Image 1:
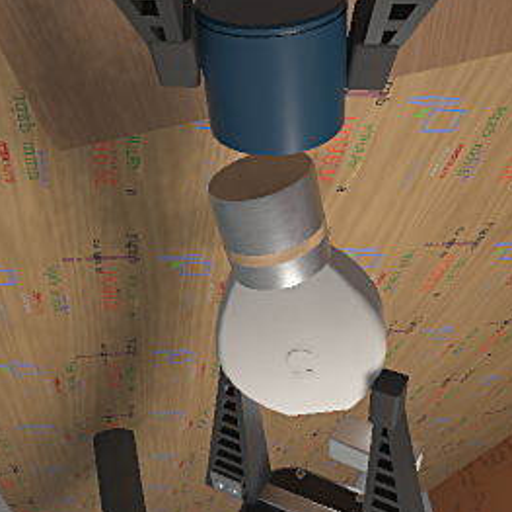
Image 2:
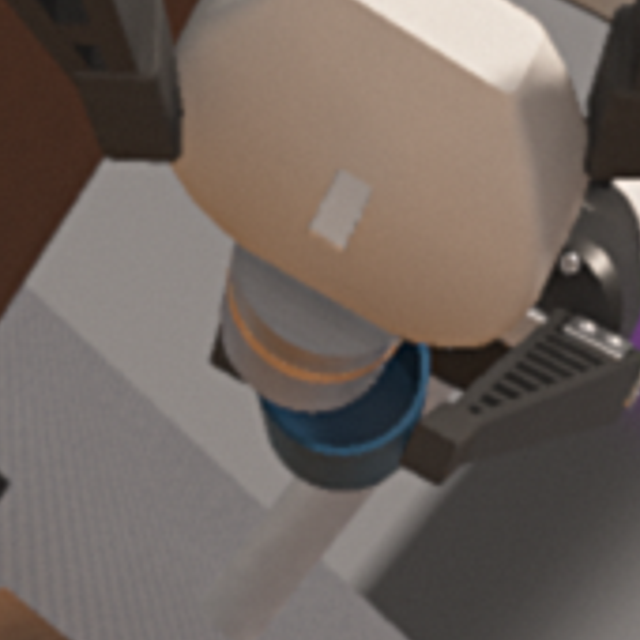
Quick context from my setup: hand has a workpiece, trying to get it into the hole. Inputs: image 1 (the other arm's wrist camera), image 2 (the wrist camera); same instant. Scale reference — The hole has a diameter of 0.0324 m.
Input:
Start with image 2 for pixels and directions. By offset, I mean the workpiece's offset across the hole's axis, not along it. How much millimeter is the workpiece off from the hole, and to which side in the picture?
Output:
6.4 mm to the left
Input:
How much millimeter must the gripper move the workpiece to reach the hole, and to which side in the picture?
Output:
6.4 mm to the right
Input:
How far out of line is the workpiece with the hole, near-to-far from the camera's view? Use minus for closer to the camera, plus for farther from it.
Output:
+1.5 mm
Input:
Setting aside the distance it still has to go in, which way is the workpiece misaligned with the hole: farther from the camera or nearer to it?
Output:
Farther
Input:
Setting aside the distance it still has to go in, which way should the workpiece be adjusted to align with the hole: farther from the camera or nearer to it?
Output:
Nearer
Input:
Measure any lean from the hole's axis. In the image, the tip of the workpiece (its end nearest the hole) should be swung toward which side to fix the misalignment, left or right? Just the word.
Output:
right
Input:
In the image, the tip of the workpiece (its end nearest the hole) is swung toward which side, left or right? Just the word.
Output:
left
